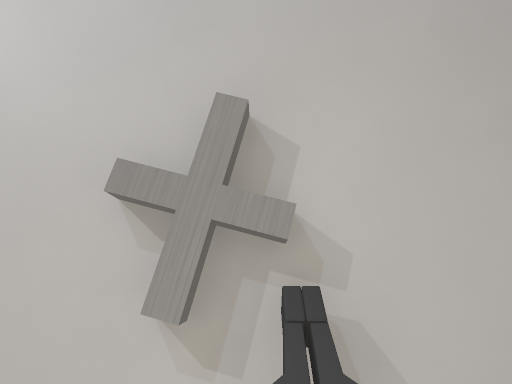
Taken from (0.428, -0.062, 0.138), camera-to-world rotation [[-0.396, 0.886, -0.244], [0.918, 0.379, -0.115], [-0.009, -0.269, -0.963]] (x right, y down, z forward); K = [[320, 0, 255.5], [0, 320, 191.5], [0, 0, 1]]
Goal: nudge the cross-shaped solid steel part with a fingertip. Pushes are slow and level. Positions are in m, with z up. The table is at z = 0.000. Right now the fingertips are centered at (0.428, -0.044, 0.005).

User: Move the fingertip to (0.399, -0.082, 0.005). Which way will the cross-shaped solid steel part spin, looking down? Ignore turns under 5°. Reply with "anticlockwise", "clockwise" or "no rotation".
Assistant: anticlockwise

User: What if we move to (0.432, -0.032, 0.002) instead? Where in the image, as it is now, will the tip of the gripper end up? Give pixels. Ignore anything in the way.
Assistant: (325, 320)
